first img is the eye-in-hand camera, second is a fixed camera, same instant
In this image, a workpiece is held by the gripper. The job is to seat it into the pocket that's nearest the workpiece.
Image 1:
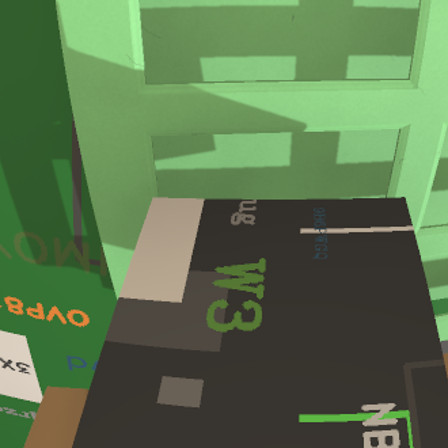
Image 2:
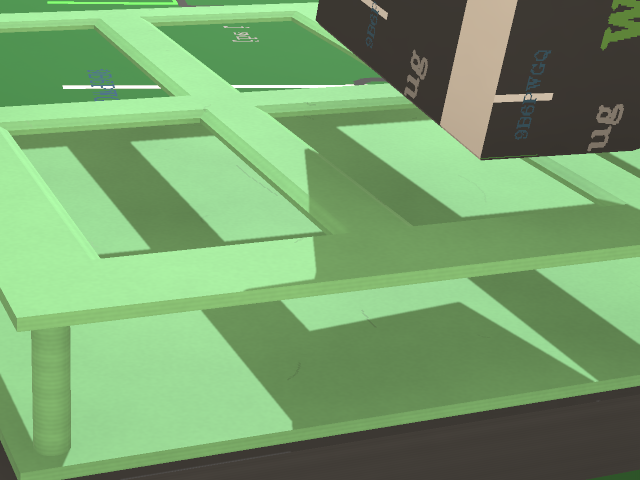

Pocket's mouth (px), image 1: x=277, y=193
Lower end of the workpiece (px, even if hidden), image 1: x=279, y=244
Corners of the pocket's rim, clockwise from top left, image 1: x=150, y=138, x=402, y=130, x=379, y=235, x=164, y=246
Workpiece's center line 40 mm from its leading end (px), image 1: x=272, y=394
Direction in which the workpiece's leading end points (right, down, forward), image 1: [0.08, -0.52, 0.85]
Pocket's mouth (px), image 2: x=426, y=151
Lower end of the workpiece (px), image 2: x=467, y=84
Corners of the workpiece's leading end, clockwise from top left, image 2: x=320, y=26, x=457, y=24, x=632, y=150, x=480, y=160
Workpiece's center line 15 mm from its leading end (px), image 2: x=486, y=2
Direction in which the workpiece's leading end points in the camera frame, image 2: [-0.16, 0.87, 0.46]
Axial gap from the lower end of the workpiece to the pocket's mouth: 11.7 mm
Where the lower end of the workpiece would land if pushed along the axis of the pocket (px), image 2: x=461, y=149
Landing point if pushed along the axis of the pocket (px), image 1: x=273, y=213
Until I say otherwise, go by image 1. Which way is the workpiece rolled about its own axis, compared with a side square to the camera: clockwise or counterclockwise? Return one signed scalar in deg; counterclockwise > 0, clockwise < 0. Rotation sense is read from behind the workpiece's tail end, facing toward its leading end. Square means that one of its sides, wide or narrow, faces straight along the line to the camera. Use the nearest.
2.5
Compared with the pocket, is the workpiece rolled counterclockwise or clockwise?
Counterclockwise
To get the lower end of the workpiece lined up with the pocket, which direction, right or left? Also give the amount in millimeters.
Right, 1.9 mm
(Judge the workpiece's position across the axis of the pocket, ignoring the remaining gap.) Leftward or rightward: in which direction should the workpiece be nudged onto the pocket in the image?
Rightward
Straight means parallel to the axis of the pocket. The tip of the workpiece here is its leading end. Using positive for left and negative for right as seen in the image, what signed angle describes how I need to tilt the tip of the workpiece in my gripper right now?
8.7°
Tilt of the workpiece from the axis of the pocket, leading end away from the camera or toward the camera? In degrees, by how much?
Toward, 1.7°
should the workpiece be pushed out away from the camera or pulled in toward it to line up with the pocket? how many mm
pulled in toward the camera, 6.4 mm
